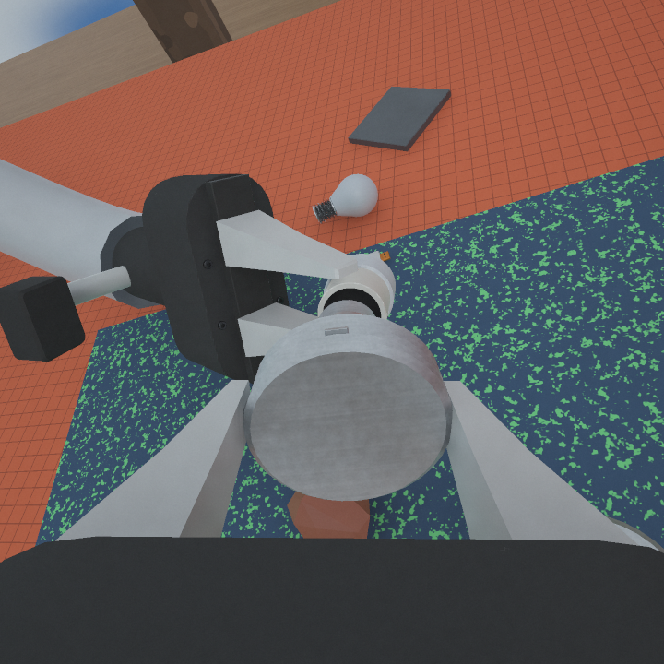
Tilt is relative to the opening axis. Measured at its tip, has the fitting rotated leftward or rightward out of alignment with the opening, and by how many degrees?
Leftward, 8°
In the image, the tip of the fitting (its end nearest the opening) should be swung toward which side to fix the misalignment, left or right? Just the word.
right
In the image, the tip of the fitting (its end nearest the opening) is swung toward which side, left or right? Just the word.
left
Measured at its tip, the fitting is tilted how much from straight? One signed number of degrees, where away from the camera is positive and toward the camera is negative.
+3°
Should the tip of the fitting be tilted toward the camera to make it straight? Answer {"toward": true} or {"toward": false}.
{"toward": true}
